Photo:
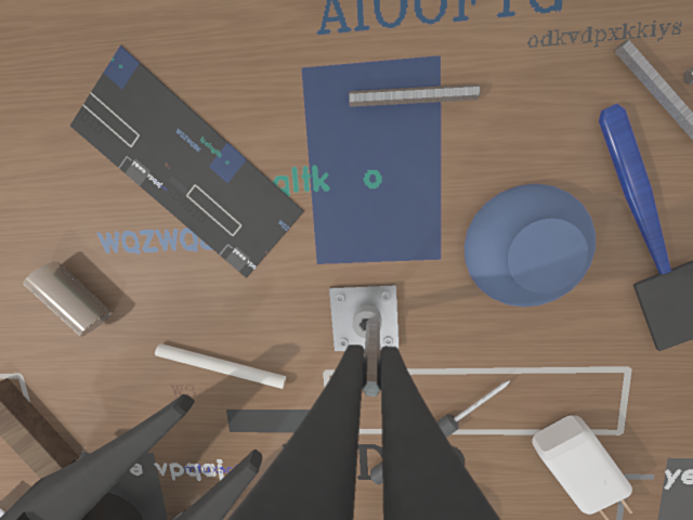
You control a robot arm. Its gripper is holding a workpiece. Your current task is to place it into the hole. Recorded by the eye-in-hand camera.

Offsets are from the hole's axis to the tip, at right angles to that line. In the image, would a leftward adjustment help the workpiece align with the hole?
Yes

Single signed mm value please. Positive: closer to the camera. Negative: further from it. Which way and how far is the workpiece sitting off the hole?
2
